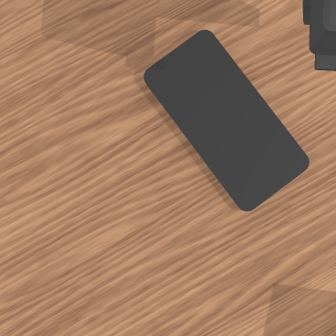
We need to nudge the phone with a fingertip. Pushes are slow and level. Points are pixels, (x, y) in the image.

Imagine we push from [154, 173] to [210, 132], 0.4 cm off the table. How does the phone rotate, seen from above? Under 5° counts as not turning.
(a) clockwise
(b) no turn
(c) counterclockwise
b
